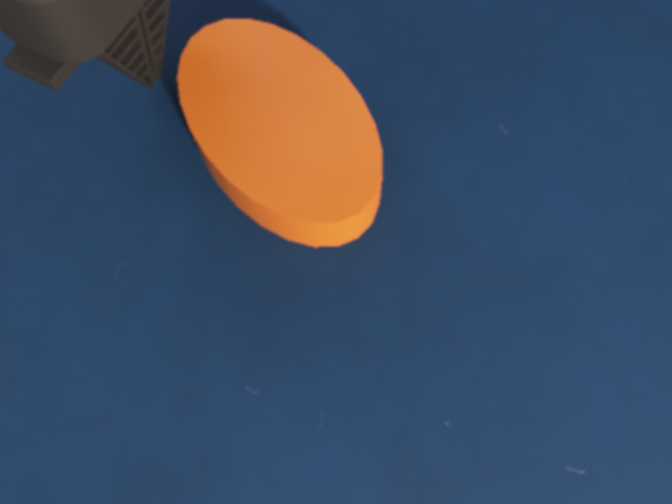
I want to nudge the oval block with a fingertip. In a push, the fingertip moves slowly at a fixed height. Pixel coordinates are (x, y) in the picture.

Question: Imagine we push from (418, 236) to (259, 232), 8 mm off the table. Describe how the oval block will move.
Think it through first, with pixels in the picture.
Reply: In the picture, it goes mostly left.
The center of mass is at (279, 128). Projected to the push's height, it's at (280, 134).
The push's line passes below the center of mass.
Pushing left, below the center of mass, turns it clockwise.
Answer: It slides, and turns clockwise by about 30° (seen from above).
